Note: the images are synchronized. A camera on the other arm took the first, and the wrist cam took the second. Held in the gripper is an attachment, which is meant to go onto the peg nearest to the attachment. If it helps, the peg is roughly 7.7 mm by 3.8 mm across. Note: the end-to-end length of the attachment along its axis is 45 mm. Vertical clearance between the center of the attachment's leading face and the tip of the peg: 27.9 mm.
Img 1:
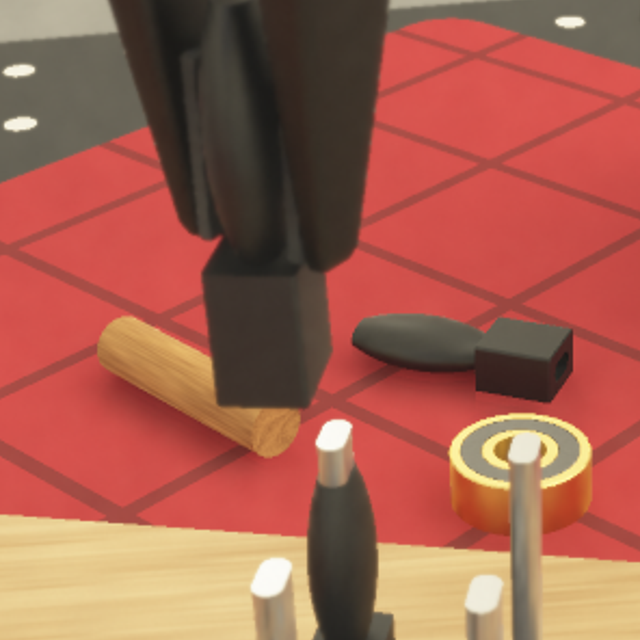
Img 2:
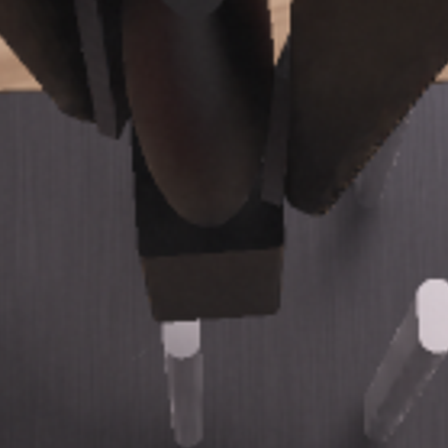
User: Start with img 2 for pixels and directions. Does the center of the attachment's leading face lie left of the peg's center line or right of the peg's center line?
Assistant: Right
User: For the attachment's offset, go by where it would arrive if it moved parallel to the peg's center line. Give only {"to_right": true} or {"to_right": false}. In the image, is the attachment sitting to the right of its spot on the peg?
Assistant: {"to_right": true}
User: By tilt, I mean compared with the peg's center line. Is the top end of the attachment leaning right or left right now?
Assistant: Left
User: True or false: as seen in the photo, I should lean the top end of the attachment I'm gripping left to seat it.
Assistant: False
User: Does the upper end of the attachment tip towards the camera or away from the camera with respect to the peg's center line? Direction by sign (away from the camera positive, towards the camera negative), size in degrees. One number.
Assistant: 2
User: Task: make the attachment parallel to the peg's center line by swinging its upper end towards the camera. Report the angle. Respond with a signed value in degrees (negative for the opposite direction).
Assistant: 2
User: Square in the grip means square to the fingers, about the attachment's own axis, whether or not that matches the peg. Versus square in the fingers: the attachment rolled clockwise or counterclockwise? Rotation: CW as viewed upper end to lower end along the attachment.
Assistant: Counterclockwise
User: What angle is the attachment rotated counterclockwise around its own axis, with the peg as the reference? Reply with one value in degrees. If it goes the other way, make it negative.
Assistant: 2
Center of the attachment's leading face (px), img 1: [276, 379]
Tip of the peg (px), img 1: [271, 576]
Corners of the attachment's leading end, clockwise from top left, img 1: [245, 349], [334, 351], [309, 410], [215, 408]
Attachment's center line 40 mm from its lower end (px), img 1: [239, 36]
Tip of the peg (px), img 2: [181, 321]
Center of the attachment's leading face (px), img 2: [210, 235]
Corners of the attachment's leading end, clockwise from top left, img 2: [142, 157], [268, 148], [280, 315], [152, 324]
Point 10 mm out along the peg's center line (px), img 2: [179, 293]
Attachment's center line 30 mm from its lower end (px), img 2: [199, 66]
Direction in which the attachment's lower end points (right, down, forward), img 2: [0.03, 0.17, 0.98]
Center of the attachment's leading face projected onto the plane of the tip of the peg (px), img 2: [210, 324]
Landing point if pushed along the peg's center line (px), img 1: [294, 580]
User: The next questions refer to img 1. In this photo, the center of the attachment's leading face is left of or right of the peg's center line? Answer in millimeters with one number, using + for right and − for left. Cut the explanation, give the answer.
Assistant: 2.7
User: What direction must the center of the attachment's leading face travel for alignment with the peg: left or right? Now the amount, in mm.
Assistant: Left, 2.7 mm
